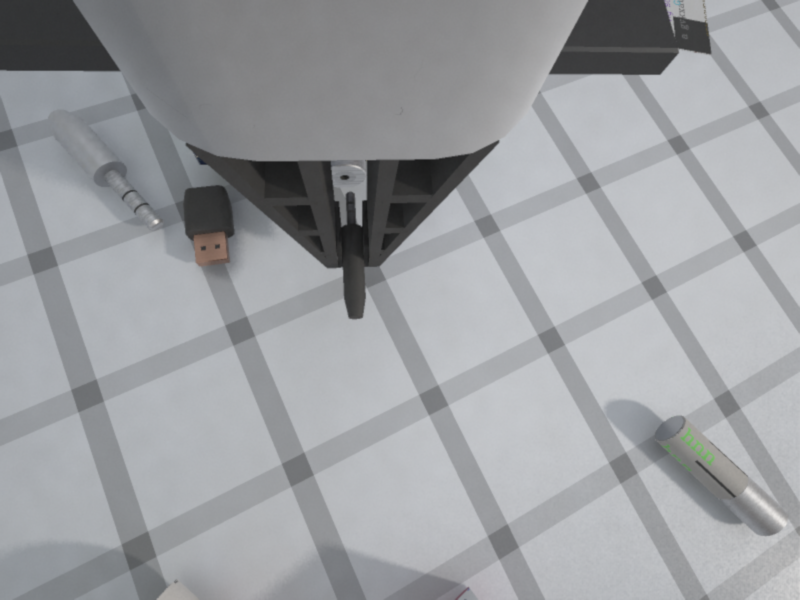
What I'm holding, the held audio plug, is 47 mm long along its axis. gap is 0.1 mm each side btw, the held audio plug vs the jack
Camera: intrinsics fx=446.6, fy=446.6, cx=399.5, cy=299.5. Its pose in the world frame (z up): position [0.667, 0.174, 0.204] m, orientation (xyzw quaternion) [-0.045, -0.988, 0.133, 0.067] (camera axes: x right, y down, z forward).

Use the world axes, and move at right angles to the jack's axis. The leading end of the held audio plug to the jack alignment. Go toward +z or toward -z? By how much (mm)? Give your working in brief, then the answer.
Move to the right ≈ -1.5 mm, along [-1.00, 0.00, 0.05]
Move further from the camera ≈ 2.1 mm, along [-0.05, 0.00, -1.00]
z: -1.5 × 0.05 + 2.1 × -1.0 = -2.2 mm
Answer: -z, 2.2 mm
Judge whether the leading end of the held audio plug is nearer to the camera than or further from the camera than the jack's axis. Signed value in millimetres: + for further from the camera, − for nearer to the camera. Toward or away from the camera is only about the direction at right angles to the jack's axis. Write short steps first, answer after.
Tip at (350, 193), jack at (344, 177)
Gap along the axis ≈ 7.9 mm
Pushed straight in, it lands at (348, 174)
Its miss has a component of 3.0 px nearer to the camera
Scale that way ≈ 1.42 px/mm
Offset = 3.0 / 1.42 = 2.1 mm
Answer: -2.1
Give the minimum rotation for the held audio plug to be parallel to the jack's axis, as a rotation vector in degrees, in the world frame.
[0, 0, 2]
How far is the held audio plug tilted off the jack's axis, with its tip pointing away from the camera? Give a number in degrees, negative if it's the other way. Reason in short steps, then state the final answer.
If it were straight, the held audio plug would be seen about 61° from end-on
It's seen about 61° from end-on
Its tail end leans 61 - 61 = 0°
Answer: 0
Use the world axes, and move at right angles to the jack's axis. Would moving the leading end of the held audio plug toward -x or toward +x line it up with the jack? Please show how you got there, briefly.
Move to the right ≈ -1.5 mm, along [-1.00, 0.00, 0.05]
Move further from the camera ≈ 2.1 mm, along [-0.05, 0.00, -1.00]
x: -1.5 × -1.0 + 2.1 × -0.05 = 1.4 mm
Answer: +x
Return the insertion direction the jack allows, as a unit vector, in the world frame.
[0.00, -1.00, 0.00]
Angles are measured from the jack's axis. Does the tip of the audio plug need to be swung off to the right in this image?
No.
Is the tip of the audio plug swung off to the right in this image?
Yes.
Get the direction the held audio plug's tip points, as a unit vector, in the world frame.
[-0.04, -1.00, 0.00]
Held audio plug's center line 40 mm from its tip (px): (354, 297)
